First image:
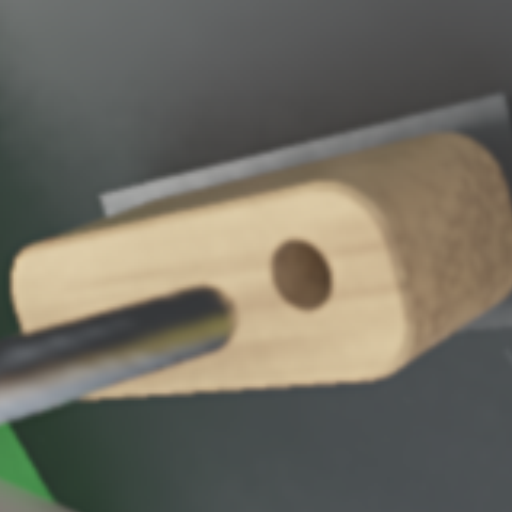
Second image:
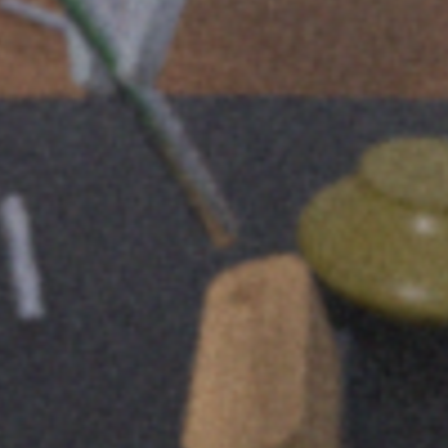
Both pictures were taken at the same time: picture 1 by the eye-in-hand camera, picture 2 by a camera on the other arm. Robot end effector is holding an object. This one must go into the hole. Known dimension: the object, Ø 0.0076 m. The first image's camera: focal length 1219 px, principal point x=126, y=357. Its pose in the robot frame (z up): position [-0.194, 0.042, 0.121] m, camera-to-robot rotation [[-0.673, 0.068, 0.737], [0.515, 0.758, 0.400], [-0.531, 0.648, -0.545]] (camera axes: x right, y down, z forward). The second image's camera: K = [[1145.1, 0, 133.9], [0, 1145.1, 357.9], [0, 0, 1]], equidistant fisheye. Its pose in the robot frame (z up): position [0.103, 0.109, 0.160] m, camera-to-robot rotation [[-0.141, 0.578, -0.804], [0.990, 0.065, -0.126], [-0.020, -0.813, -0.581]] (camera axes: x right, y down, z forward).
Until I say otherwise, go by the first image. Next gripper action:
Tilt the object's rear end 8 degrees down in the image and 6 degrees closer to the camera, pivoting on its tip. Then push it straight in.
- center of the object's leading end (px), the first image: x=228, y=311
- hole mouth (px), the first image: x=301, y=275
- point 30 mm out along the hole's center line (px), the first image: x=122, y=366
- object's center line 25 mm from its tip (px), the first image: x=34, y=370
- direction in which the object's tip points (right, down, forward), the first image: [0.79, -0.25, 0.56]
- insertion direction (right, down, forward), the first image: [0.68, -0.34, 0.65]
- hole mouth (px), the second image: x=247, y=292
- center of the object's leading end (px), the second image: x=227, y=242
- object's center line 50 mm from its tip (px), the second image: x=111, y=50
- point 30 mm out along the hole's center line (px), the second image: x=200, y=172
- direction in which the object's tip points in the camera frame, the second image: [0.48, 0.67, 0.57]
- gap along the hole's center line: 13.0 mm
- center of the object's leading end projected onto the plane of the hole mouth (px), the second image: x=247, y=292
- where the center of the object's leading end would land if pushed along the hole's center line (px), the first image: x=300, y=275
